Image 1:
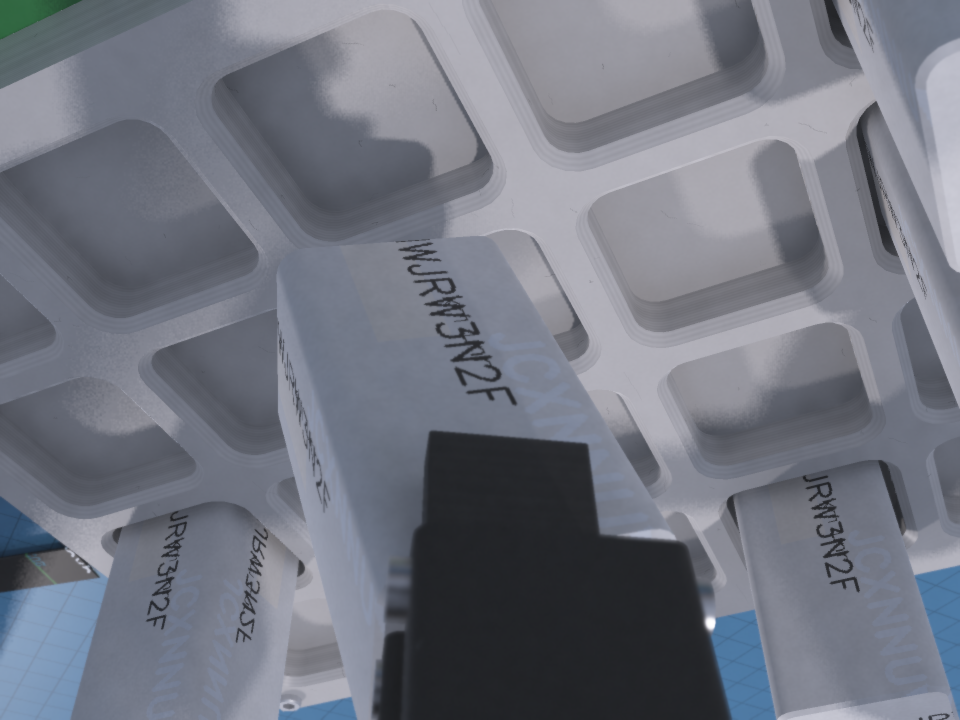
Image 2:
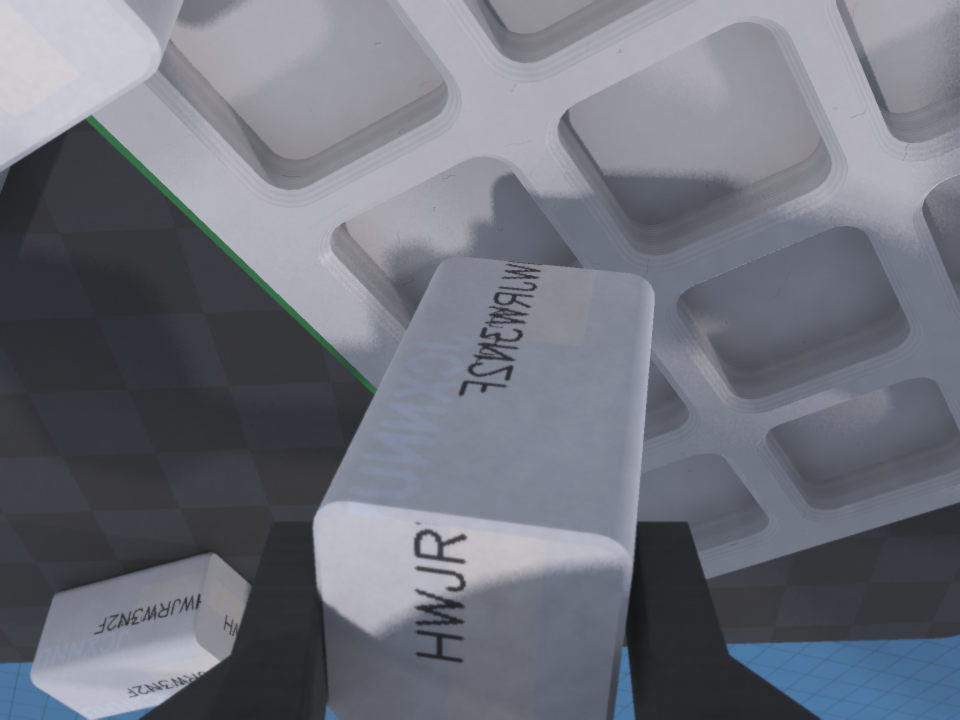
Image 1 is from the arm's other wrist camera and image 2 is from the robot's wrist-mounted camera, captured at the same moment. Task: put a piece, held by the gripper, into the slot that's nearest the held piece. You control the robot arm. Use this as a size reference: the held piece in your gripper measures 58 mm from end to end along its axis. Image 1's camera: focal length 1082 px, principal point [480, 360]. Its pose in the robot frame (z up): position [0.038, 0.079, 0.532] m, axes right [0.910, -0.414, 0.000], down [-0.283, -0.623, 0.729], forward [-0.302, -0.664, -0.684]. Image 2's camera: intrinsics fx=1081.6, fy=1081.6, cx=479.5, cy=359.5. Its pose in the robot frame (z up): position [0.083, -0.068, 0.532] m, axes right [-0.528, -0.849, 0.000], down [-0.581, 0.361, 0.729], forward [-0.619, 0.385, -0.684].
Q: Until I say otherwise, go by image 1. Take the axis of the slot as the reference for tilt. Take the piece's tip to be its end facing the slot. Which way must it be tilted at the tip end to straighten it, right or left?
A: right
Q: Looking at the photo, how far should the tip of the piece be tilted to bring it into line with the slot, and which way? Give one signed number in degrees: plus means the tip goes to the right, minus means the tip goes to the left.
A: 16°
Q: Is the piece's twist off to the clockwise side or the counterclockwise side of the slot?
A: clockwise
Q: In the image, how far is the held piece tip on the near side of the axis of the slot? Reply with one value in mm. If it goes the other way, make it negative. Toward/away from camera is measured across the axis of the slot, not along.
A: -11.9
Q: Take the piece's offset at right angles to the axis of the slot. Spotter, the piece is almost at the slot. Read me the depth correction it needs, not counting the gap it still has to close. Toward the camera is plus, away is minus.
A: +11.9 mm
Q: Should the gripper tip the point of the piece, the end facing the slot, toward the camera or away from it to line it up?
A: Toward the camera
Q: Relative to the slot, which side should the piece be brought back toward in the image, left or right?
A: Left
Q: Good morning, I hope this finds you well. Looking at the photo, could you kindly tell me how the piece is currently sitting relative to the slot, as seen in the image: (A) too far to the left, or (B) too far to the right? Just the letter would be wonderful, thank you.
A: B
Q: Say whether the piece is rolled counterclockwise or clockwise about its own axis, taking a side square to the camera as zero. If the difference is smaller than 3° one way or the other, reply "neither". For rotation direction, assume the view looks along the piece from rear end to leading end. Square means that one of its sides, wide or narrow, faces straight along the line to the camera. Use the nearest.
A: clockwise
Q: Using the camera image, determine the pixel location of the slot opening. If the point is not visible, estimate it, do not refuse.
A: [355, 144]
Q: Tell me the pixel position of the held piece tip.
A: [385, 332]
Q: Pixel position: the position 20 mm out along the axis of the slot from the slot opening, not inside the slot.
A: [343, 230]
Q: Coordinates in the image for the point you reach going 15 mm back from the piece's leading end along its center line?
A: [413, 398]
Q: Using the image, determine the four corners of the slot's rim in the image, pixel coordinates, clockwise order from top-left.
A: [193, 95], [403, 5], [504, 189], [315, 257]
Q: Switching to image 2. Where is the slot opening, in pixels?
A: [459, 269]
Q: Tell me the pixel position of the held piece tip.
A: [539, 358]
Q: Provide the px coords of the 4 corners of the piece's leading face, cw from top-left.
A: [441, 257], [651, 278], [630, 453], [439, 430]
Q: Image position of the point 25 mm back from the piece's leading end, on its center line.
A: [514, 456]
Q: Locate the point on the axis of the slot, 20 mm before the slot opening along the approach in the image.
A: [458, 356]
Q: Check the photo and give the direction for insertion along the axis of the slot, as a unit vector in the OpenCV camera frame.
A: [0.00, -0.73, 0.68]
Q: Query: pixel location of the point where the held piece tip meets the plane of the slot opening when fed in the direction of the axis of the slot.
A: [533, 237]
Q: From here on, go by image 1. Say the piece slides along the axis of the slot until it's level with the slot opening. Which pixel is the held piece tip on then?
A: [396, 211]
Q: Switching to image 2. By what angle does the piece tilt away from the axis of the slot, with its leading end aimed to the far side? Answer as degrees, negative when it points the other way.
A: +17
